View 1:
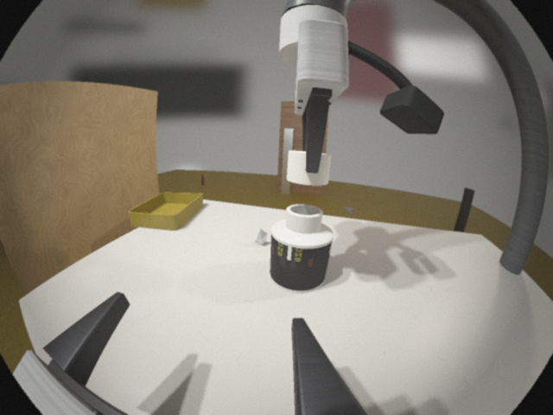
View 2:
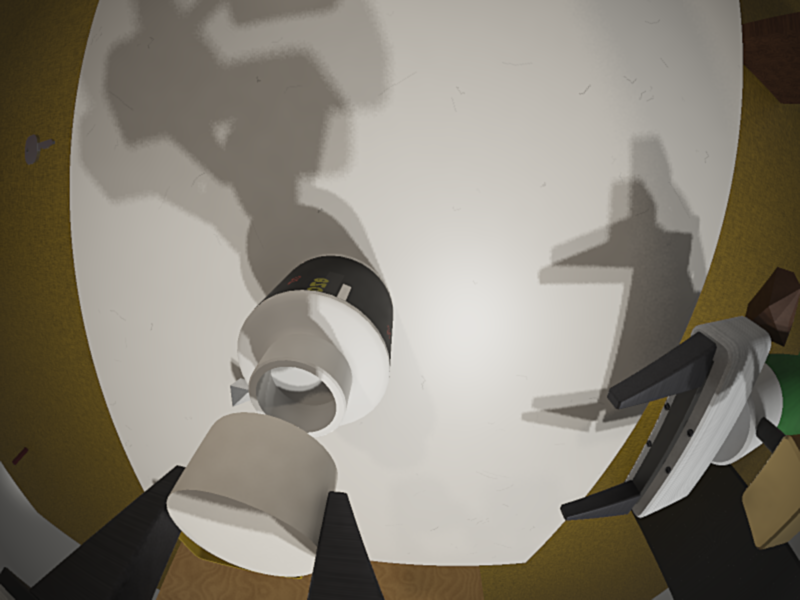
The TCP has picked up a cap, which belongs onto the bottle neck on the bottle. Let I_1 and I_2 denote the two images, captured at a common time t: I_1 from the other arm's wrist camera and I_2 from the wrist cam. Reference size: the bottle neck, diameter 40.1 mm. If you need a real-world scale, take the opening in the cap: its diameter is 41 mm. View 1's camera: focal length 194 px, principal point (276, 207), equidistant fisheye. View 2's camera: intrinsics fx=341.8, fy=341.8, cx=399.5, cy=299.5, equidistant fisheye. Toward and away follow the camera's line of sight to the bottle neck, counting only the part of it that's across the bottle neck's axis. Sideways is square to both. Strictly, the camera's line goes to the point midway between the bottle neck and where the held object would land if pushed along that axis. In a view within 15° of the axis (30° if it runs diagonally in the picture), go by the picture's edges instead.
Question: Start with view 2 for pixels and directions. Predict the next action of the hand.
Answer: It's lined up and straight, so guide it straight on.
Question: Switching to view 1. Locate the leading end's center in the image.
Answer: (307, 180)
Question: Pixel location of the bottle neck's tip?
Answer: (304, 209)
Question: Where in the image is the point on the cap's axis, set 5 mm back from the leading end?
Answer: (307, 176)
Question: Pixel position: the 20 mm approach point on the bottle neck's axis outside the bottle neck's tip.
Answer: (306, 192)
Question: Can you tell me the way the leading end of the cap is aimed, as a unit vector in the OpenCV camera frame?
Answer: [-0.05, 0.95, 0.32]
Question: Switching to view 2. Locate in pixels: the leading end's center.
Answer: (270, 463)
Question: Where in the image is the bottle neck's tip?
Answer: (295, 402)
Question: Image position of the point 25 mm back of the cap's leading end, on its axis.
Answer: (246, 527)
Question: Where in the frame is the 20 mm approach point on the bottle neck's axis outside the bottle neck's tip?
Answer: (280, 437)
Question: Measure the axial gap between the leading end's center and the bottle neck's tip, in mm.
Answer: 32.4 mm
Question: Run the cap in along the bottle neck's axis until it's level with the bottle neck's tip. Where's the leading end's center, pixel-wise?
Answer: (295, 402)
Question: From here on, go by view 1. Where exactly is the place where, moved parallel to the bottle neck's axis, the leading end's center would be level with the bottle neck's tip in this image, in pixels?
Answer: (304, 209)
